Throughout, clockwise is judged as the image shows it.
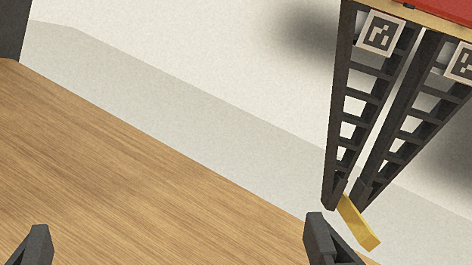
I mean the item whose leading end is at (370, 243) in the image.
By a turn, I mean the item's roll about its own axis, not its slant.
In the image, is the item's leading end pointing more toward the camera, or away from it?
toward

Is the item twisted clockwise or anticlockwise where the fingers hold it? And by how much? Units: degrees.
clockwise, 25 degrees

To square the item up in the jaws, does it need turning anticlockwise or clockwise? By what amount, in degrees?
anticlockwise, 25 degrees
